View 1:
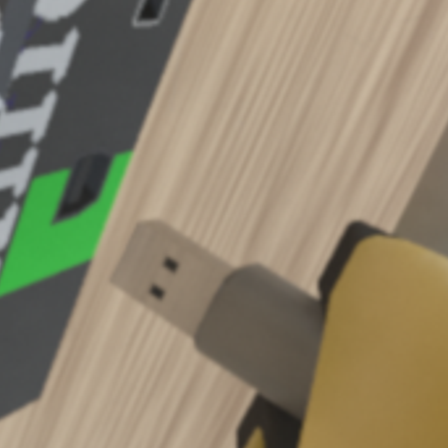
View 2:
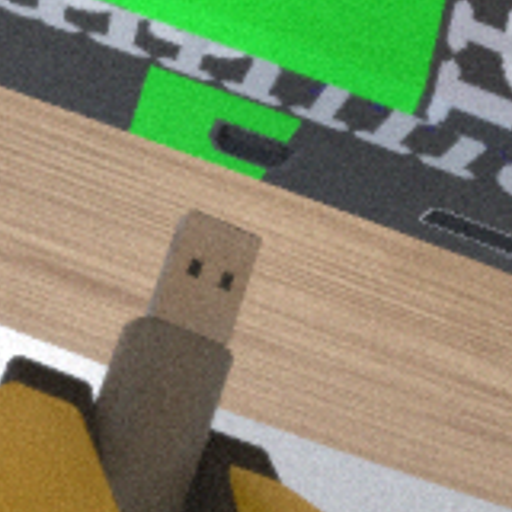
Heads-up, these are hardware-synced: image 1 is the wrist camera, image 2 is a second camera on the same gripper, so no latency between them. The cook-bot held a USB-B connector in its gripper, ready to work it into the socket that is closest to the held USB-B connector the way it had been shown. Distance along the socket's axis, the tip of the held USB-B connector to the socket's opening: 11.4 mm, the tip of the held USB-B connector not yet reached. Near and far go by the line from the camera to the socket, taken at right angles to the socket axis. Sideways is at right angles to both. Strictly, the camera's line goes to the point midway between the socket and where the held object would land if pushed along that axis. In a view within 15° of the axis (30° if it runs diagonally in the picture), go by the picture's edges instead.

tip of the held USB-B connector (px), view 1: (139, 248)
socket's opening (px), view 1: (85, 183)
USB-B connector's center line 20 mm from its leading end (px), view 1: (285, 342)
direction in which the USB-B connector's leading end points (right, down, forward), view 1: [-0.81, -0.46, 0.37]
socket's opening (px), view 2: (251, 147)
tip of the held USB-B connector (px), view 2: (216, 229)
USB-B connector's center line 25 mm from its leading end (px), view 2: (136, 458)
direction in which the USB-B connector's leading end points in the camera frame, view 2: [0.35, -0.89, 0.30]
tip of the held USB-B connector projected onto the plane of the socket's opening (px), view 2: (248, 132)
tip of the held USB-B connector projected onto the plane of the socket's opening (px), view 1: (64, 197)

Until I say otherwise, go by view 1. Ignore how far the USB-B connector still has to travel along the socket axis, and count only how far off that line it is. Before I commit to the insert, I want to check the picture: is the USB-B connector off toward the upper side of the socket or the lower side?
It's off toward the lower side in the picture.

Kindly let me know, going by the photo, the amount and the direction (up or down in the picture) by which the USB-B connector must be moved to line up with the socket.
Up, 2.8 mm

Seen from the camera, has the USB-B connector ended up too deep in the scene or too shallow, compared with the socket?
Too shallow

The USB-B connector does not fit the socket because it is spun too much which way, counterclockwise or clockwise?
clockwise
